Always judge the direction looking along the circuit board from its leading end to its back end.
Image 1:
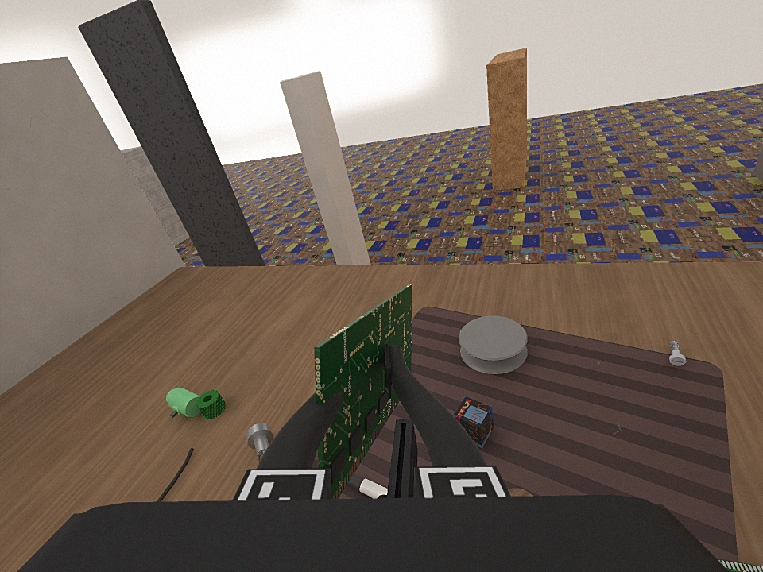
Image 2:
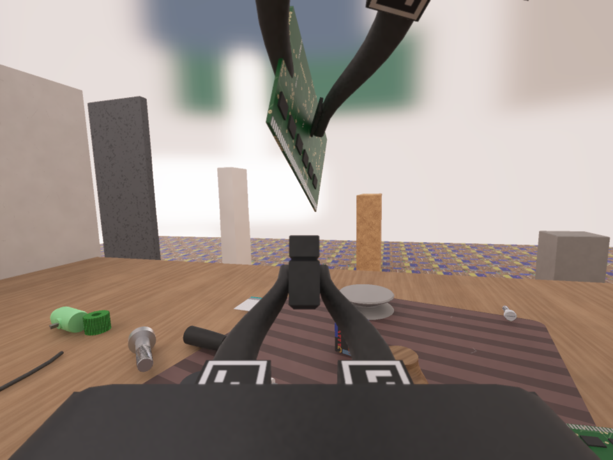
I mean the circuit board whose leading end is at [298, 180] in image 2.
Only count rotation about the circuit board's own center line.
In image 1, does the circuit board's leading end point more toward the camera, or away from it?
away
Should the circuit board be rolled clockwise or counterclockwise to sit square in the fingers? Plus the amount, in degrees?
clockwise, 21°
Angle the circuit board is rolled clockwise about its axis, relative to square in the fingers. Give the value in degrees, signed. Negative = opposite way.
-21
